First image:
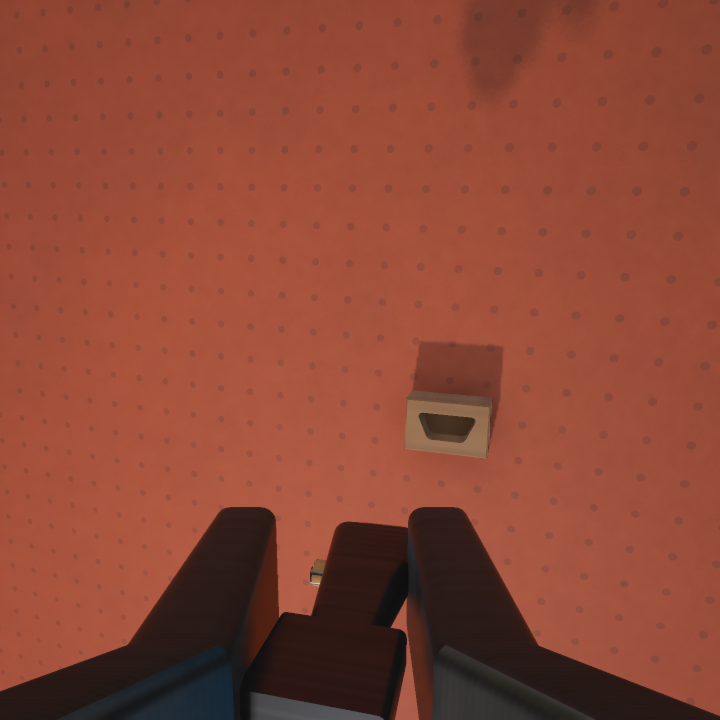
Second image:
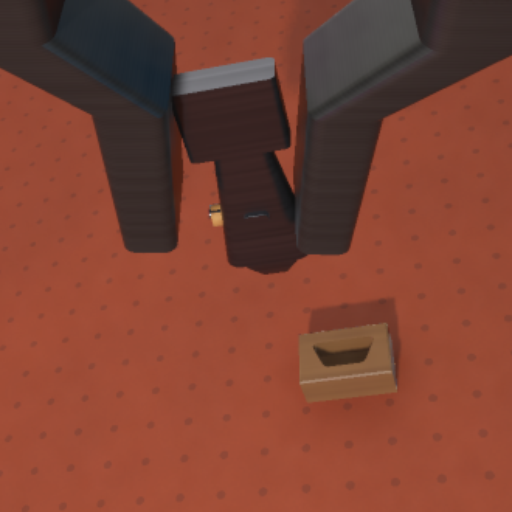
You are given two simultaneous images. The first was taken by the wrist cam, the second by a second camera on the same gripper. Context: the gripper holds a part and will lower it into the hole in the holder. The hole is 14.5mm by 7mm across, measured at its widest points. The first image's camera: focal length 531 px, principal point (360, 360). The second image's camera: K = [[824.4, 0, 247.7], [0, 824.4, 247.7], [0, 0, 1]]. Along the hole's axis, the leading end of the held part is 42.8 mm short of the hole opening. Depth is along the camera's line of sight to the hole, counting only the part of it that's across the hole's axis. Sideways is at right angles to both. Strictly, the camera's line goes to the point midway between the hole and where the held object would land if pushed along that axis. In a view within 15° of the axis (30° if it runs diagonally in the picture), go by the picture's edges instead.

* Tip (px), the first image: (384, 533)
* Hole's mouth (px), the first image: (446, 428)
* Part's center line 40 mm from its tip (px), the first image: (319, 695)
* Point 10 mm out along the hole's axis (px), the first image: (440, 440)
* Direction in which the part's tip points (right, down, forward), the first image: [0.23, -0.14, 0.96]
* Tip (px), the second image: (275, 266)
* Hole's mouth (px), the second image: (343, 352)
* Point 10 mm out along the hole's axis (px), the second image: (335, 327)
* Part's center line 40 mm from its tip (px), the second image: (226, 99)
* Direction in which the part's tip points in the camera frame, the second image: [0.21, 0.67, 0.71]
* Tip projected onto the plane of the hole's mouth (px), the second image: (320, 384)
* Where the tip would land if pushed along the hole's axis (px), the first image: (422, 455)

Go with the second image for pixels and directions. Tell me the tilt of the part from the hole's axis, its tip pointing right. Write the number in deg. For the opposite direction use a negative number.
-3

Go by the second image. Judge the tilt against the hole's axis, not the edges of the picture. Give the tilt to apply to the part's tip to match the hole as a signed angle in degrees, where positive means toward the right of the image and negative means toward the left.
+3°

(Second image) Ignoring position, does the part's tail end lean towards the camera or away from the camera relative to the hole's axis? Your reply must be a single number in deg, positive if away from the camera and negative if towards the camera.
1

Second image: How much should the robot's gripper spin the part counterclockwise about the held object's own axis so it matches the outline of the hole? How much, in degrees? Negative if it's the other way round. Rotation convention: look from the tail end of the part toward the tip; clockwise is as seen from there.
-2

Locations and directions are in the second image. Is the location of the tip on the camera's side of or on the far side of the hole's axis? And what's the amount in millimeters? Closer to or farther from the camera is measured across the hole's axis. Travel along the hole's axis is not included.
Camera's side, 6 mm

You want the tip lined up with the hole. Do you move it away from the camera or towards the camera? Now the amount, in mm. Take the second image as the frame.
Away, 6 mm

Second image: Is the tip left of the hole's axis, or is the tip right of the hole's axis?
Left

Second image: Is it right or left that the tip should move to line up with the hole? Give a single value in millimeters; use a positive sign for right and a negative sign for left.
7

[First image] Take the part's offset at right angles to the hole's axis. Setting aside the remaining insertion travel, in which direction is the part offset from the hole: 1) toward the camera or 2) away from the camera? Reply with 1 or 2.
2

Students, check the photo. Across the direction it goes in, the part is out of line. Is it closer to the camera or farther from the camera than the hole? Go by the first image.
Farther

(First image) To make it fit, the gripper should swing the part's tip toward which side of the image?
Right
